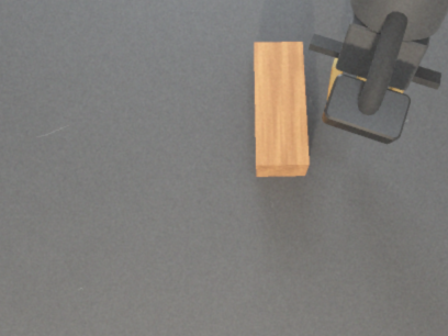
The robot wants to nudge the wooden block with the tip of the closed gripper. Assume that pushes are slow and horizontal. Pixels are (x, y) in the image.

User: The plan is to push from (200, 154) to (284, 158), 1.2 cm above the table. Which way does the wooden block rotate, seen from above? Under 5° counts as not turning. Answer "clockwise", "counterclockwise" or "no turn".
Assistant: counterclockwise
